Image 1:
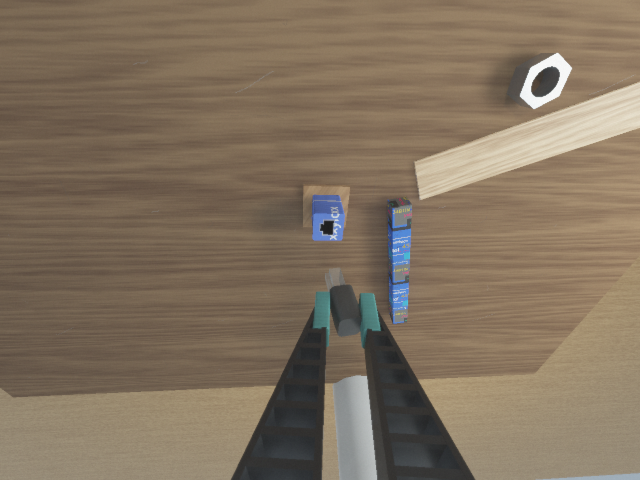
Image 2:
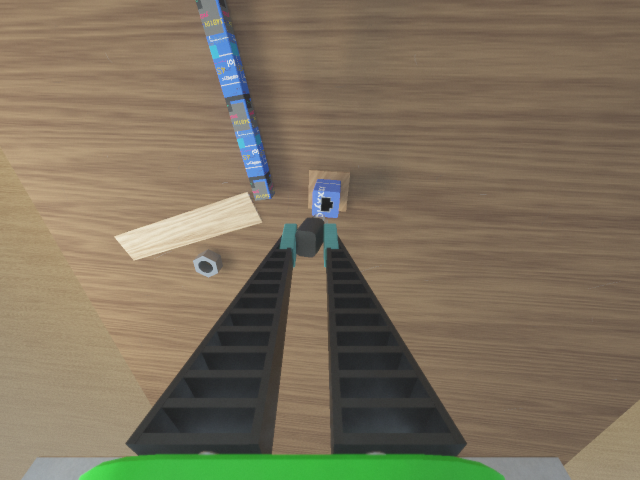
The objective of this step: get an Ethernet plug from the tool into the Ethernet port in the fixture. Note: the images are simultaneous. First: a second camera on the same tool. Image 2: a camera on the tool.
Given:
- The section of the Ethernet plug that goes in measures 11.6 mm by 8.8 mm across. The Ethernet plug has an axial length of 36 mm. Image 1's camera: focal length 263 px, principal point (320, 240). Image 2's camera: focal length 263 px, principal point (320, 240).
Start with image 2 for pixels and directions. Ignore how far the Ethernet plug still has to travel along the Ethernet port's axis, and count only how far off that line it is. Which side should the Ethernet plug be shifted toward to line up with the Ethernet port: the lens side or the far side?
the far side

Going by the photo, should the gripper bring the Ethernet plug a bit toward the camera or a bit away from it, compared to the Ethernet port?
A bit away from the camera, 5.6 mm.

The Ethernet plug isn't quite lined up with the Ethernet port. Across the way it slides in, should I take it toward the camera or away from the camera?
away

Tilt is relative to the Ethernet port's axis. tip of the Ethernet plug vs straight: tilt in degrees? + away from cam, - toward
+4.4°

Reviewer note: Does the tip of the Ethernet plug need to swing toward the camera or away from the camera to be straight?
The tip needs to swing 4.4° toward the camera.

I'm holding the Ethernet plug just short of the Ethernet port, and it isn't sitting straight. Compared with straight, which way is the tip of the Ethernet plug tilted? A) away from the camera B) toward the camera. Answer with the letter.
A

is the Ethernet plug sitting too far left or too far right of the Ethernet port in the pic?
too far left

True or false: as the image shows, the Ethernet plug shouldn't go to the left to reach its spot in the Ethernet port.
True

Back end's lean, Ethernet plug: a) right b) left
b
